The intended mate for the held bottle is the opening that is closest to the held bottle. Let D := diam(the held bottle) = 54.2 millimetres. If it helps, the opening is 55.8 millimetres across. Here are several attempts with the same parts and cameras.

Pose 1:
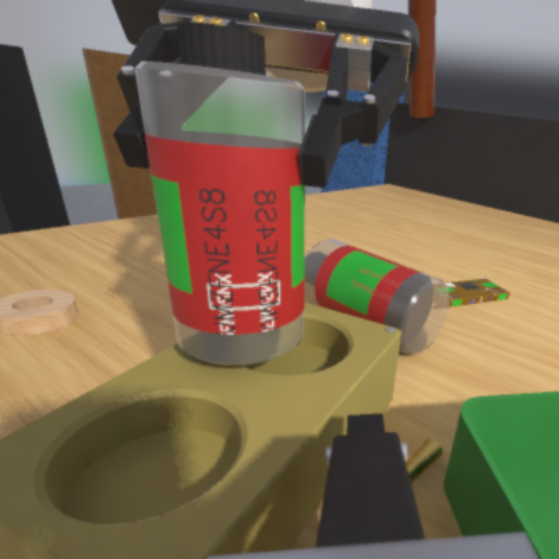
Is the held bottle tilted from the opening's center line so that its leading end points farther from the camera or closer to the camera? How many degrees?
closer, 1 degree
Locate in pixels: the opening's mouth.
[291, 339]
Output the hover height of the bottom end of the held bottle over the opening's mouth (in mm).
5.1 mm

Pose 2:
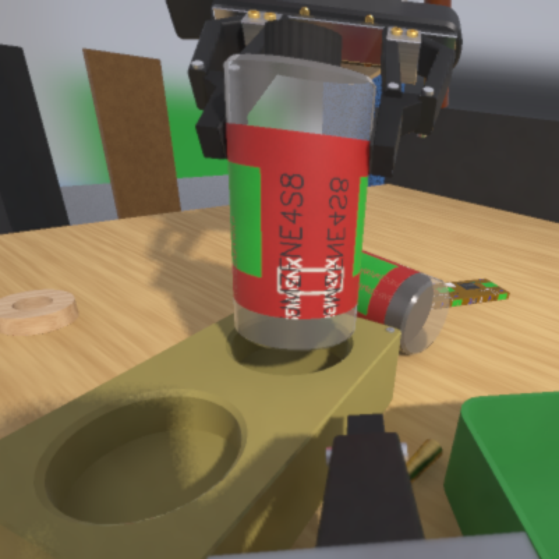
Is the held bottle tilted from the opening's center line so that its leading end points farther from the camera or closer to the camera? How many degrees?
closer, 5 degrees
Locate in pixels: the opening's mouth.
[291, 339]
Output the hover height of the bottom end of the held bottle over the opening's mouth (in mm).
9.4 mm

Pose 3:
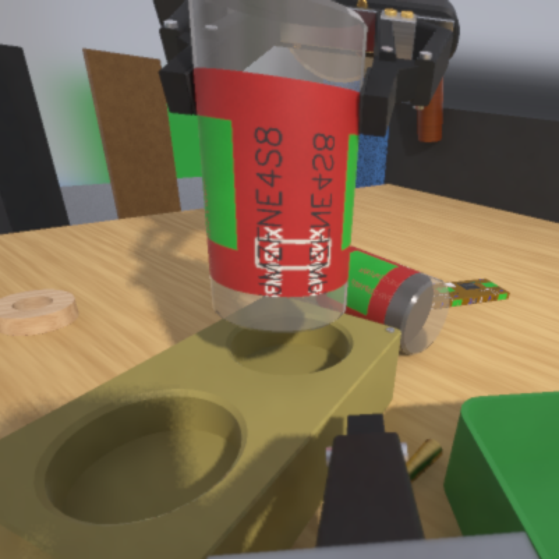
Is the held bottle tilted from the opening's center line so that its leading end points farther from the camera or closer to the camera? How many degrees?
closer, 2 degrees
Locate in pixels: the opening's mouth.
[291, 339]
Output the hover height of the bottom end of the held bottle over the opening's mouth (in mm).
24.8 mm

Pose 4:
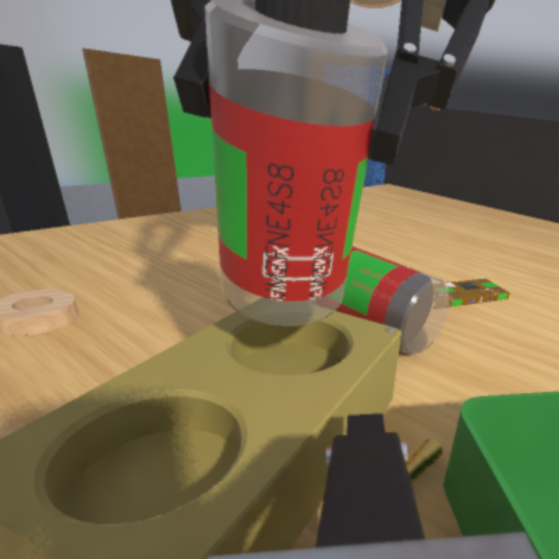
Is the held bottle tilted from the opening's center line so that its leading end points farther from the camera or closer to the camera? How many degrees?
farther, 14 degrees
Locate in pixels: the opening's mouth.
[291, 339]
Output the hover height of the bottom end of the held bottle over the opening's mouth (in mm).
24.3 mm

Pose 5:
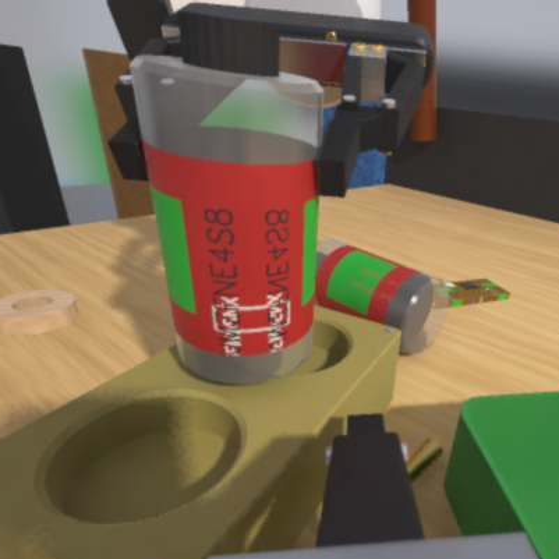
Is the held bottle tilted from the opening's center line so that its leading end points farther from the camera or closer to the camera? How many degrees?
farther, 5 degrees
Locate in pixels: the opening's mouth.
[291, 339]
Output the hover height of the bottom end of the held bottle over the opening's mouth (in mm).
6.4 mm

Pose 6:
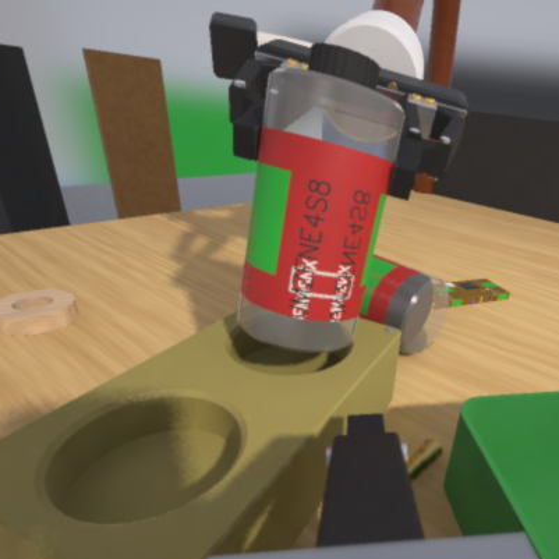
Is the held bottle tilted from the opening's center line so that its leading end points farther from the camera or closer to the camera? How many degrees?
closer, 8 degrees
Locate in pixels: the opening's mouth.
[291, 339]
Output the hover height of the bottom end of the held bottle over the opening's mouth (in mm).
6.2 mm

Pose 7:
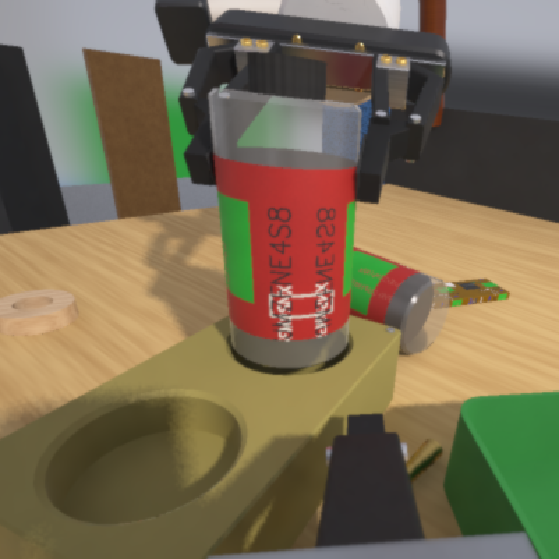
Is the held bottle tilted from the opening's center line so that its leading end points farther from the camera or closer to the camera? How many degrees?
0 degrees
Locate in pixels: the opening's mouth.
[291, 339]
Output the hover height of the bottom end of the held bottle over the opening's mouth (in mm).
0.2 mm

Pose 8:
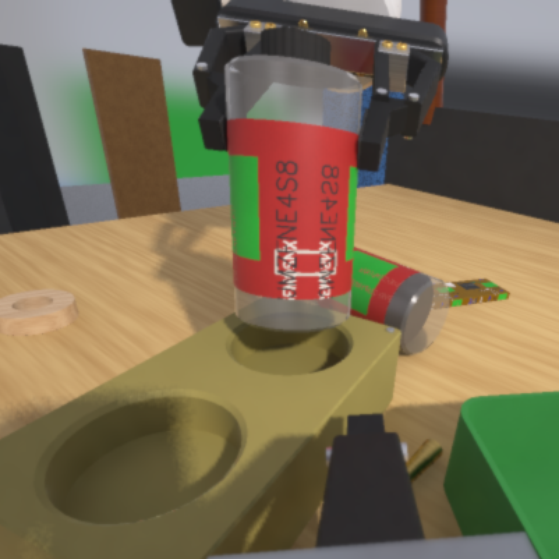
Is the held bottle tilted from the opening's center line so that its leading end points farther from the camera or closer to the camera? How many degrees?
closer, 9 degrees
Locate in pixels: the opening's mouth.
[291, 339]
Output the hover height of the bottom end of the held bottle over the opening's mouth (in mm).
9.6 mm
